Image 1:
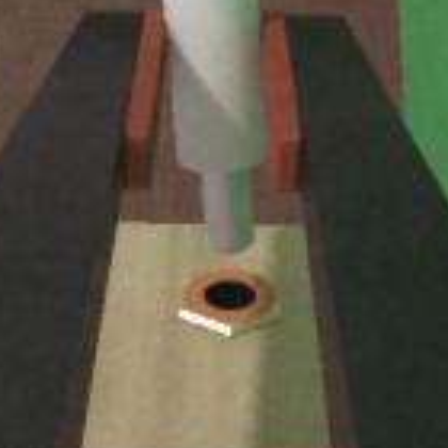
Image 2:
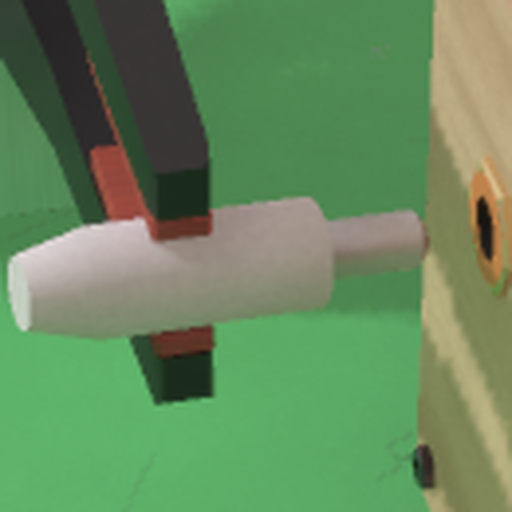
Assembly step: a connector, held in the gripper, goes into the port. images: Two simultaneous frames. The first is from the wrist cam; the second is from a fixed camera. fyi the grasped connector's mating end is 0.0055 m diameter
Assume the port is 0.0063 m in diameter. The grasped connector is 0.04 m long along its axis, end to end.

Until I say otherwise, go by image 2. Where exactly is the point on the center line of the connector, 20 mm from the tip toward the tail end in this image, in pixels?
[222, 265]
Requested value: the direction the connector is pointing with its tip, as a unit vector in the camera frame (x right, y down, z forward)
[0.92, -0.19, 0.33]
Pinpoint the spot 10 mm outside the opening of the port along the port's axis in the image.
[384, 242]
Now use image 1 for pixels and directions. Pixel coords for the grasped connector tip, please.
[230, 246]
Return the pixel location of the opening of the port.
[229, 295]
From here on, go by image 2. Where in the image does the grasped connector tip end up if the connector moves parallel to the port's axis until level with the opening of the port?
[485, 228]
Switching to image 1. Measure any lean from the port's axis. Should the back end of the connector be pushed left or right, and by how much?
Right, 6°
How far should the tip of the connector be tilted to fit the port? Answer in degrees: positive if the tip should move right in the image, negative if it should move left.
-6°
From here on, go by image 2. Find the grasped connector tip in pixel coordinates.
[420, 237]
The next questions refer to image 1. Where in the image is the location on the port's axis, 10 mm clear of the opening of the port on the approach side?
[231, 219]
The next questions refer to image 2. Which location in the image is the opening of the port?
[485, 228]
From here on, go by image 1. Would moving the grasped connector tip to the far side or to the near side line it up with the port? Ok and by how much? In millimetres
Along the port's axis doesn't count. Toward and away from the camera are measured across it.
0.0 mm
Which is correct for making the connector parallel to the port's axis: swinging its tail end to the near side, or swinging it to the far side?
Near side
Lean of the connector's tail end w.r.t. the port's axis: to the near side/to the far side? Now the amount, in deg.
7° to the far side
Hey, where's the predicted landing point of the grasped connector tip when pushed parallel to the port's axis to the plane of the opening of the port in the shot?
[229, 295]
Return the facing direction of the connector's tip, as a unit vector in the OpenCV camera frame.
[0.07, 0.98, 0.17]
